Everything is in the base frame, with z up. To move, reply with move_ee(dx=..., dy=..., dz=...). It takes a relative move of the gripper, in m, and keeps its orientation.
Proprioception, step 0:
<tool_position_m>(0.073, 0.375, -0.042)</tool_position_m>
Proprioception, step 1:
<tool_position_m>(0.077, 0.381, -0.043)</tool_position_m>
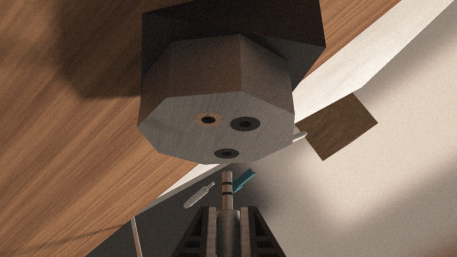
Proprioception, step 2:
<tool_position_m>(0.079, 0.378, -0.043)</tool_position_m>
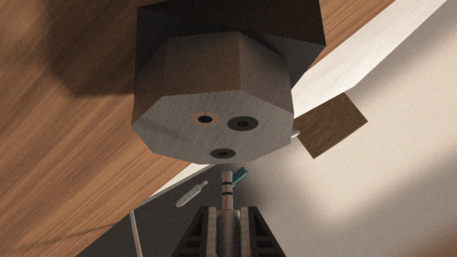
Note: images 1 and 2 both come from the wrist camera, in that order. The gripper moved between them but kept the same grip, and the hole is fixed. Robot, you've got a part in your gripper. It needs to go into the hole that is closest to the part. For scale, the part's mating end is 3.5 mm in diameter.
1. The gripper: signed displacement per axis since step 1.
(0.002, -0.003, 0.000)
